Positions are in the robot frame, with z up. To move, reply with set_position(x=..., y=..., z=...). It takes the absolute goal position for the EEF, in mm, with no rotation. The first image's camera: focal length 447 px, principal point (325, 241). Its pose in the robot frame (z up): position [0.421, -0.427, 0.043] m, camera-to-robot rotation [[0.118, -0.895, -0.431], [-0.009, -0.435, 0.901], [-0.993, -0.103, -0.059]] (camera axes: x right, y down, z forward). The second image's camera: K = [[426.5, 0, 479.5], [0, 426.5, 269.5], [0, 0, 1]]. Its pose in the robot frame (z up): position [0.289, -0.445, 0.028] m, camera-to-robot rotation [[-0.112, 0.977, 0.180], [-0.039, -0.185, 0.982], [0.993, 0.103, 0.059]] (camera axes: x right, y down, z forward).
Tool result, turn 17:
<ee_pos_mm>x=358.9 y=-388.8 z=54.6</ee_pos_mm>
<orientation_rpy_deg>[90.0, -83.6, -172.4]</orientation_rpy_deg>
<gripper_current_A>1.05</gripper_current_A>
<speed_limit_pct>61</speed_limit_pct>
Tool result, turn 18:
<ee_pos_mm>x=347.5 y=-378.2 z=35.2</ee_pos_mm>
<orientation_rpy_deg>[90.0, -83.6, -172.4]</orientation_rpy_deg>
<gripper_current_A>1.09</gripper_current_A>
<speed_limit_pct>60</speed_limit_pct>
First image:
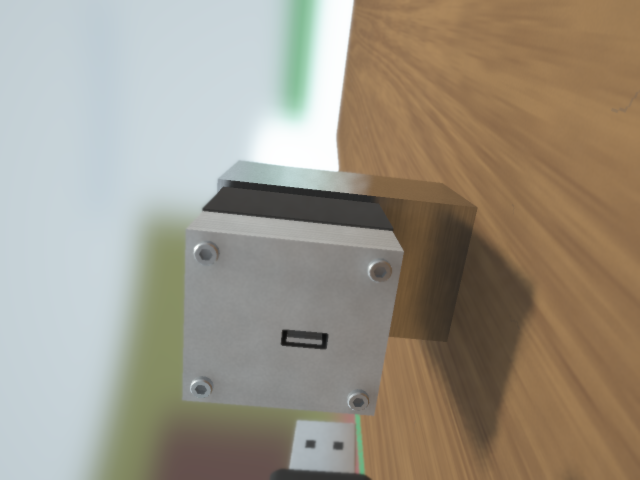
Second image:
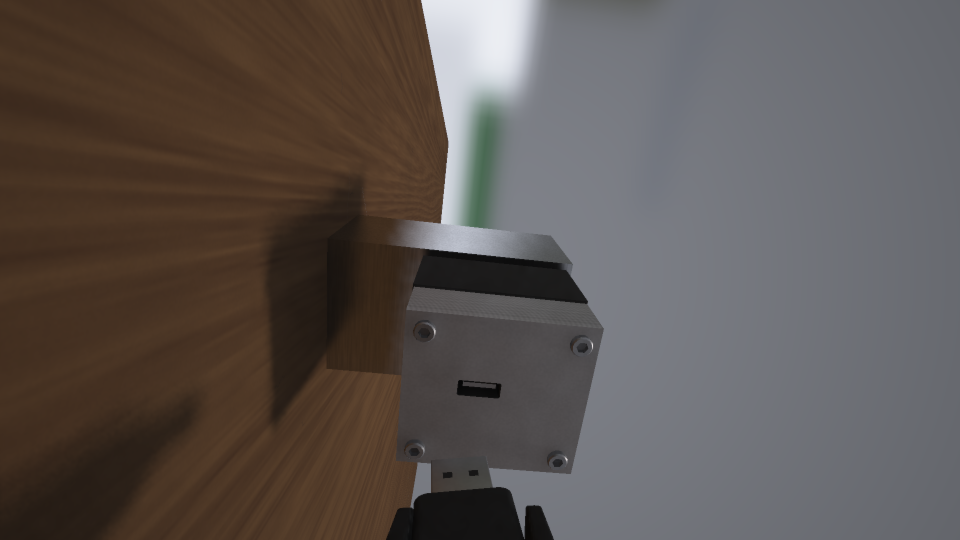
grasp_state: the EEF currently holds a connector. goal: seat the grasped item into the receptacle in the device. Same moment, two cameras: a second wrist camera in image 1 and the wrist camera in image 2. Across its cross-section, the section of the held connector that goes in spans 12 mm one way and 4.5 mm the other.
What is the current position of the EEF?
x=347.5 y=-378.2 z=35.2
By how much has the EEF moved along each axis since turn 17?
x=-11.4 y=10.6 z=-19.4
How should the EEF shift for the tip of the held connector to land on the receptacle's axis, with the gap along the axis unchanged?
set_position(x=348.8, y=-378.0, z=40.5)
